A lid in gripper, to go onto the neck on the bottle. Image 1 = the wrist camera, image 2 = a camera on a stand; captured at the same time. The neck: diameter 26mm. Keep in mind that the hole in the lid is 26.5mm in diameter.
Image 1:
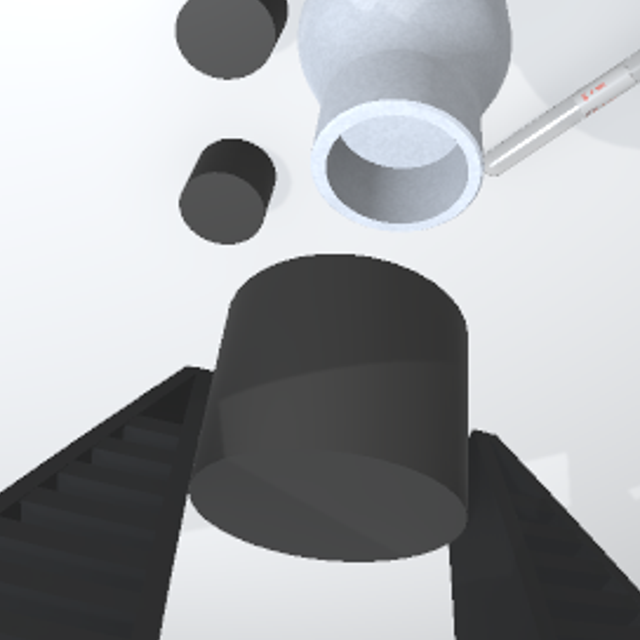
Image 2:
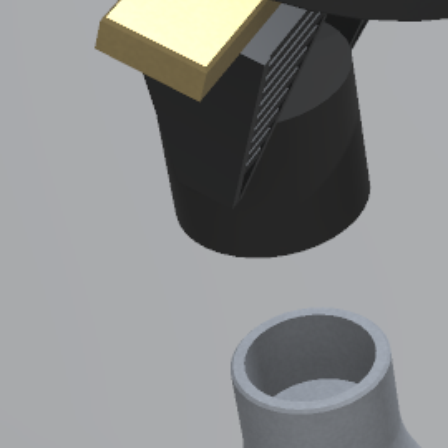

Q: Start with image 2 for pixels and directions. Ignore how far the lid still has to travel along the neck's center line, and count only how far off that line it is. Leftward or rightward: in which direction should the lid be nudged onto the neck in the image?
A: Rightward
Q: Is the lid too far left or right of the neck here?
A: left
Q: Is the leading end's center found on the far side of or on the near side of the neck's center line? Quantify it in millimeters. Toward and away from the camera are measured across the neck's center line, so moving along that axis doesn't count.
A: far side, 6 mm
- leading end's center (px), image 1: (346, 335)
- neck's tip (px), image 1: (396, 172)
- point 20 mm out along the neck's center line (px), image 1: (390, 270)
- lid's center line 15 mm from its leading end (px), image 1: (335, 438)
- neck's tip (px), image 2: (309, 357)
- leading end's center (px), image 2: (272, 197)
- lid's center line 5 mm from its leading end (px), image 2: (268, 172)
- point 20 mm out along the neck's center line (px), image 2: (294, 260)
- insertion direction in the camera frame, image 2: [0.17, 0.79, 0.59]
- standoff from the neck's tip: 29 mm
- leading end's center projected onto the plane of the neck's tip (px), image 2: (295, 336)
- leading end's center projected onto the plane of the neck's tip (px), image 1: (363, 186)
